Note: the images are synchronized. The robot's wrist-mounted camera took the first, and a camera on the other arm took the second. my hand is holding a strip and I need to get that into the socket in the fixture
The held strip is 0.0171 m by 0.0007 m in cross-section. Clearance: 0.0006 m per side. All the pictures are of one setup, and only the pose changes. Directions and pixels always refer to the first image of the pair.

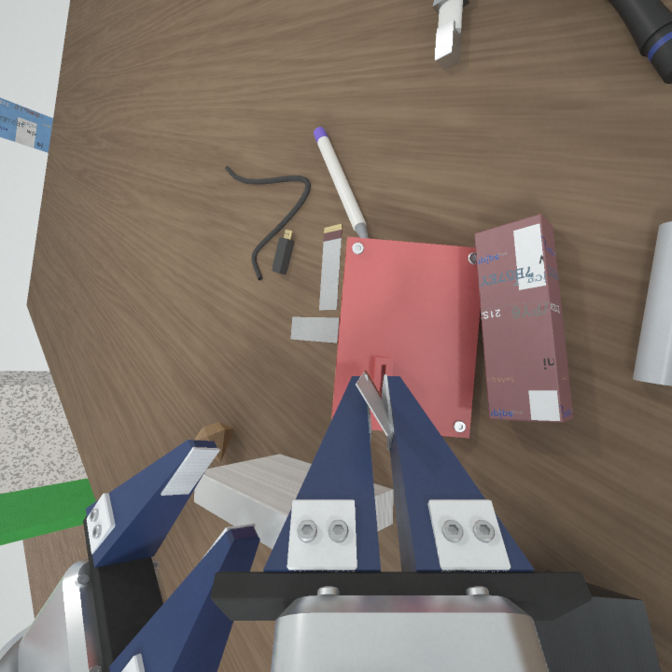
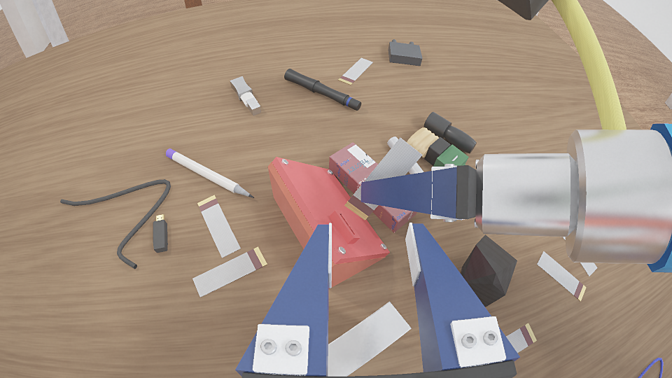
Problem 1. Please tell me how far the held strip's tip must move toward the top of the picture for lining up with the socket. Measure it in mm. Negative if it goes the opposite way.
0

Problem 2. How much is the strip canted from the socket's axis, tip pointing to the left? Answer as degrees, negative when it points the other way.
-7

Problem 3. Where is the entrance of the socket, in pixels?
(382, 384)

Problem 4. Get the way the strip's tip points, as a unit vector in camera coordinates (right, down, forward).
[0.12, 0.02, 0.99]

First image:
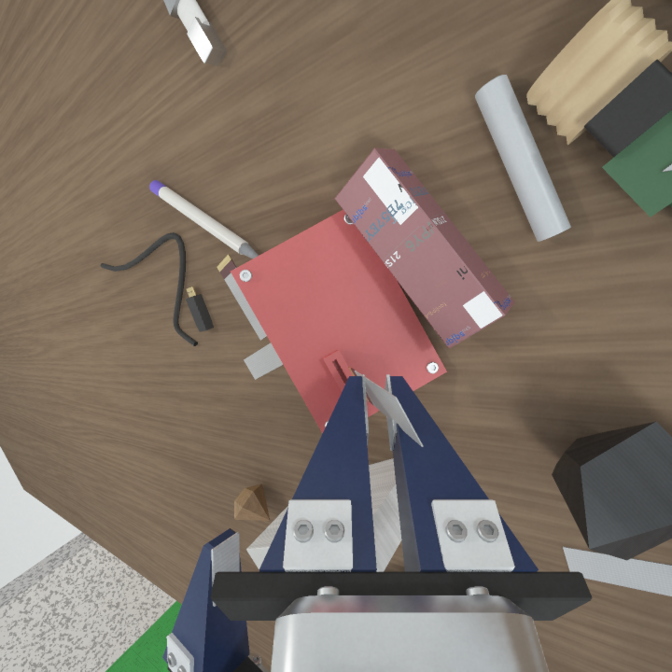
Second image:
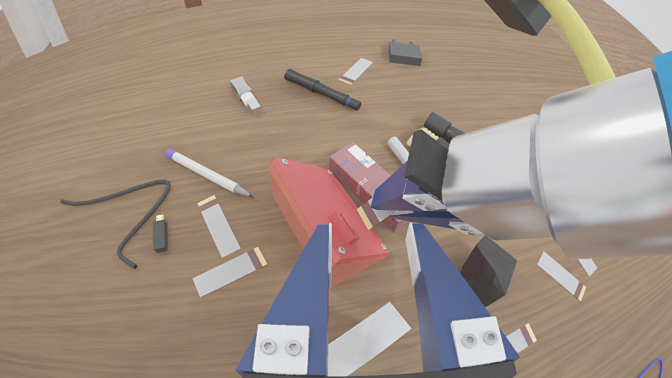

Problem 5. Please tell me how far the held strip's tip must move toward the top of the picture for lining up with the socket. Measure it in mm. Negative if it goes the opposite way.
1

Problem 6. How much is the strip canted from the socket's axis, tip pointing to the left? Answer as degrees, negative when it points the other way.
8

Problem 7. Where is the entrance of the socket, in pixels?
(344, 377)

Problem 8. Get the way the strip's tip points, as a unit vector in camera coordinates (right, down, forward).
[-0.19, -0.07, 0.98]
